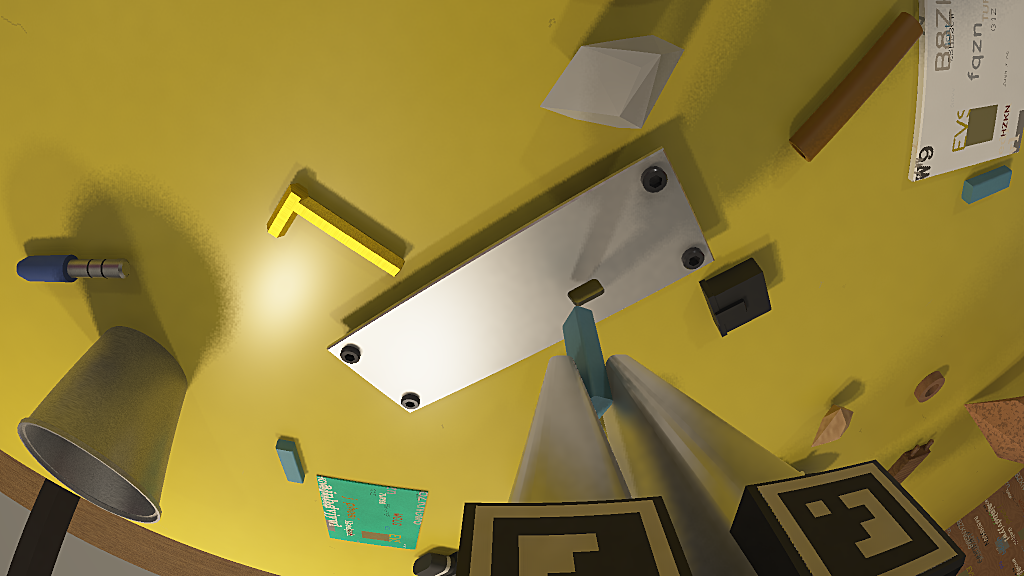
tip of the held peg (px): [577, 319]
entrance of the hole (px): [586, 292]
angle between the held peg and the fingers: 20°
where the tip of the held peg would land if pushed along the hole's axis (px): [572, 298]
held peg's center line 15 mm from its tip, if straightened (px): [586, 362]
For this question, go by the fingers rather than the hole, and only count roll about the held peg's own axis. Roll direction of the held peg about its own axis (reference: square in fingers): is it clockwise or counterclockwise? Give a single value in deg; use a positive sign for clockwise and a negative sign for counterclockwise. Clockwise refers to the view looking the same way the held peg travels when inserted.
23
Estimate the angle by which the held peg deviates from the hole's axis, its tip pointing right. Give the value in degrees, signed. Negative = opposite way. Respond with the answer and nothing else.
1
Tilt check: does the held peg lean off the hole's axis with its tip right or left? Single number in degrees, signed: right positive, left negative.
1
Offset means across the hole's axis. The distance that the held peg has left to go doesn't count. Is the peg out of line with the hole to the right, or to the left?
left
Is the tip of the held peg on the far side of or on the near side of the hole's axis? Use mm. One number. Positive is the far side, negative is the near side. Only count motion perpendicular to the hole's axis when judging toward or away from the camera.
1
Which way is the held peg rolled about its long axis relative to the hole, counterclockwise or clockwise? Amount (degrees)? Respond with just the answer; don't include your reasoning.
33° counterclockwise
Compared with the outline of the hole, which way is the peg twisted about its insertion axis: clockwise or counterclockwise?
It's twisted counterclockwise.
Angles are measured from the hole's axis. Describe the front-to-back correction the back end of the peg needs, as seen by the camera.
Leaning away from the camera
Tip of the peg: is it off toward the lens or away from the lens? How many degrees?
Away from the lens, 3°
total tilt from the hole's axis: 3°
